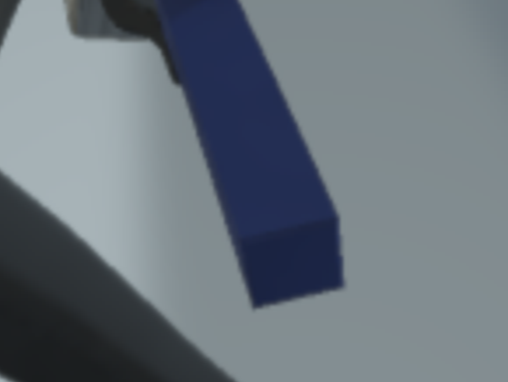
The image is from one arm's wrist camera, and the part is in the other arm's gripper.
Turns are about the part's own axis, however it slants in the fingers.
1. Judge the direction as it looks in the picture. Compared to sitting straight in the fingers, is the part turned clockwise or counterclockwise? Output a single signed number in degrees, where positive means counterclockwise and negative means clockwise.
20
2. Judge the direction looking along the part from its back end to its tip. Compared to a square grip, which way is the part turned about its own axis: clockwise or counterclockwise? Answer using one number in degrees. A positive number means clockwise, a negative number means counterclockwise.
20
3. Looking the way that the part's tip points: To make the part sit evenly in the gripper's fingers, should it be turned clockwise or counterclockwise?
counterclockwise
